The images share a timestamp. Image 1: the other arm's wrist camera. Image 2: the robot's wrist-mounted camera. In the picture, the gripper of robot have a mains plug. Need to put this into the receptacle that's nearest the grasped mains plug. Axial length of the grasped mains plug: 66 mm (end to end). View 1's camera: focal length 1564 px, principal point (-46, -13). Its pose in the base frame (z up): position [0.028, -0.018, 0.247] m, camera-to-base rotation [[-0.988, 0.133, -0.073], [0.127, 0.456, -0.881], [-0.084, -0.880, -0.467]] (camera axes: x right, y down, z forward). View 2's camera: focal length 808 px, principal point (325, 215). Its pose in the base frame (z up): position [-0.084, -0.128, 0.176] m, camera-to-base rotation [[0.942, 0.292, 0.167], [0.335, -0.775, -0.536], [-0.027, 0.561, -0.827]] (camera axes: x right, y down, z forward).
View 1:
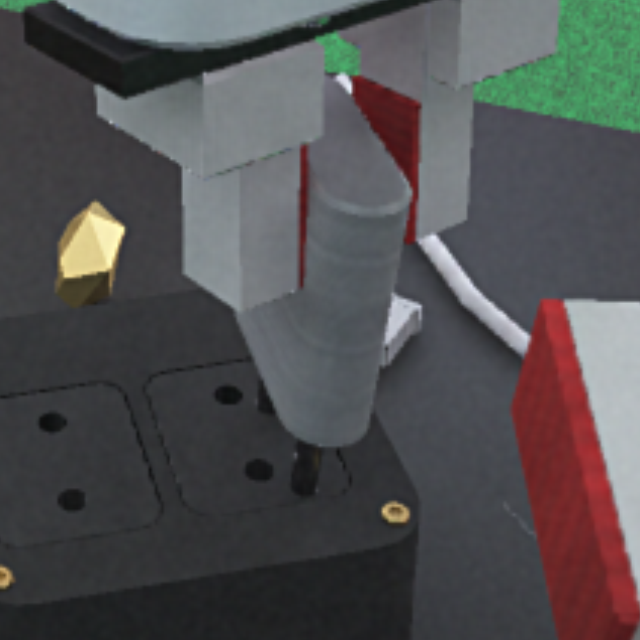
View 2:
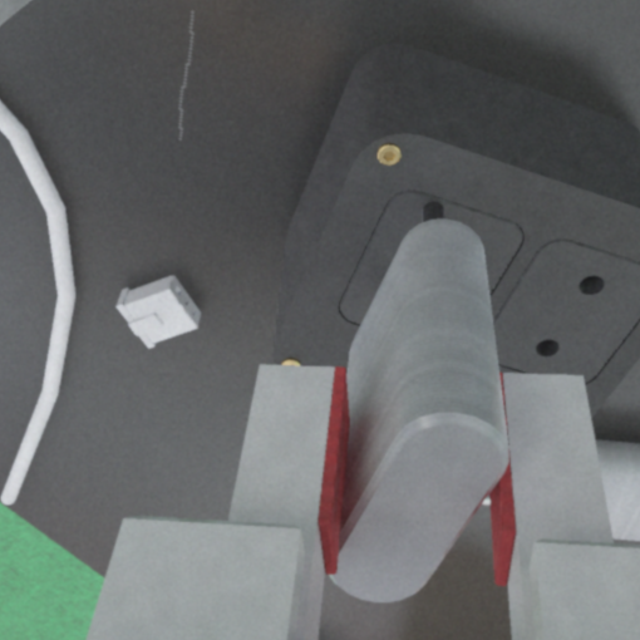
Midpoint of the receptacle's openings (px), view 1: (243, 431)
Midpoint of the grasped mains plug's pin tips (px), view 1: (285, 447)
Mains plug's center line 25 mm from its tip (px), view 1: (302, 338)
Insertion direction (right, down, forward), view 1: [0.08, 0.88, 0.47]
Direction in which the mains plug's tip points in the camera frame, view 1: [-0.01, 0.87, 0.49]
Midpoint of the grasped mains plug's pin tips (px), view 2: (414, 247)
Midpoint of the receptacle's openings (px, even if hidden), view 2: (428, 274)
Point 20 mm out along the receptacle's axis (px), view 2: (436, 341)
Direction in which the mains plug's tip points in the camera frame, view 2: [0.10, -0.51, 0.86]
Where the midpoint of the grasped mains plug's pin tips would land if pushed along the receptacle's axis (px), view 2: (414, 245)
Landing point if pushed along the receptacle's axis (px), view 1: (285, 450)
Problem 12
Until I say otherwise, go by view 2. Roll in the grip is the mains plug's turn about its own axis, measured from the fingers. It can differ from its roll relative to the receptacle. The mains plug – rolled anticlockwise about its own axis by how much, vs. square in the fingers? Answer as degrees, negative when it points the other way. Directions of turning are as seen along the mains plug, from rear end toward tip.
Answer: -22
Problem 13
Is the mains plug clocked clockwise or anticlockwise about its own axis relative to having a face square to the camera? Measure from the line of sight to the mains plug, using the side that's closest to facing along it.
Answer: Clockwise
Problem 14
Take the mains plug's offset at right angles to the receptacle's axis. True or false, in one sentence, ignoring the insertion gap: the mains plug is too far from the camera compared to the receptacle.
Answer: False, it is not too far from the camera.
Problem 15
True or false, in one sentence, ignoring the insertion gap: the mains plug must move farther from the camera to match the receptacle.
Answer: True, it must move farther from the camera.
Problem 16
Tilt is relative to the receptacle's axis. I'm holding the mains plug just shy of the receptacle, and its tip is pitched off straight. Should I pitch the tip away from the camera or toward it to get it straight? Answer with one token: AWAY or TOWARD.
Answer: TOWARD
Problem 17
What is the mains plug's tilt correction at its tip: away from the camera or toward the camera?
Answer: The tip needs 4° toward the camera.
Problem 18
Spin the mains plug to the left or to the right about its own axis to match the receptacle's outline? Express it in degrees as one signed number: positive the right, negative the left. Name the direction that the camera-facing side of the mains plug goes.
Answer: 0
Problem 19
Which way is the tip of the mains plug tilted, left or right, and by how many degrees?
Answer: Right, 4 degrees
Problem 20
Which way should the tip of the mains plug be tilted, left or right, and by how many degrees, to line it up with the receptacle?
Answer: Left, 4 degrees
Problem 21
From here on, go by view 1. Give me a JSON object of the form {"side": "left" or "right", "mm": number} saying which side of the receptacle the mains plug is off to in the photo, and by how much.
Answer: {"side": "right", "mm": 7}
